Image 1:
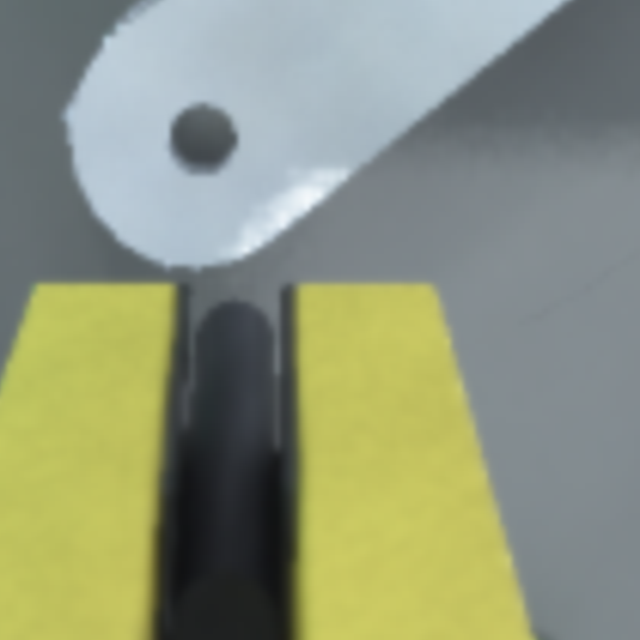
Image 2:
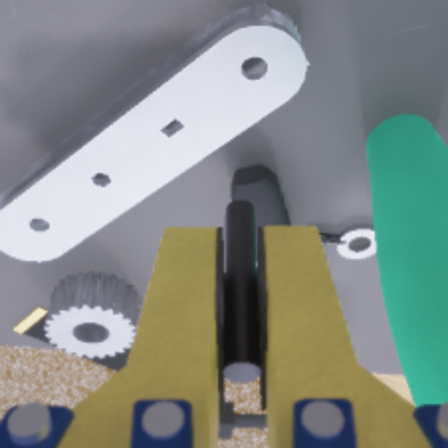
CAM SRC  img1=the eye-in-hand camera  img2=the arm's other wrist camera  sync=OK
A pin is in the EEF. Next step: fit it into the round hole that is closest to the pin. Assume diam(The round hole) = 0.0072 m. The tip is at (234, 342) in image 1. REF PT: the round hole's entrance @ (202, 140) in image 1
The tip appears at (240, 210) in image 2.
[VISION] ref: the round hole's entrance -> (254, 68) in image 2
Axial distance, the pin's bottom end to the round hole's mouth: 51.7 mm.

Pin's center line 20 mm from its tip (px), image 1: (229, 477)
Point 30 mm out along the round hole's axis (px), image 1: (175, 238)
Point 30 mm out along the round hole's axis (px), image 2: (263, 141)
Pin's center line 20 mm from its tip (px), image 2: (241, 289)
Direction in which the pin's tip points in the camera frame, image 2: [0.01, -0.66, 0.75]
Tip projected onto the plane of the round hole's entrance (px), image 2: (229, 69)
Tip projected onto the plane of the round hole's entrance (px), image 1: (264, 142)
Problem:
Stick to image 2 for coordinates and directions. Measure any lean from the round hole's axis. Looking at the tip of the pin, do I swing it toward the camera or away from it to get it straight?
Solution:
Toward
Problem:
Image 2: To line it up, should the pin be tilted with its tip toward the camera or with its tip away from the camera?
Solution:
Tilt it 2° with its tip toward the camera.
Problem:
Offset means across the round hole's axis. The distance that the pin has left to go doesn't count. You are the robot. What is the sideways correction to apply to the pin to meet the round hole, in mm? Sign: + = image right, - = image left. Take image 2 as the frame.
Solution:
+6.5 mm
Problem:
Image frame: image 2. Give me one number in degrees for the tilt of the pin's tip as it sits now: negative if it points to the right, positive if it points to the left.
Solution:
-3°
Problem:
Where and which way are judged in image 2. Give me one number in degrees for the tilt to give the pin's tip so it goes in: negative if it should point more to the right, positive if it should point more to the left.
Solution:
+3°
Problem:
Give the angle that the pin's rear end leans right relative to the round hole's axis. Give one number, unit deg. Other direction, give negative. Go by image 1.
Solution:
3
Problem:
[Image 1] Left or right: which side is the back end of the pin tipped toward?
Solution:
Right
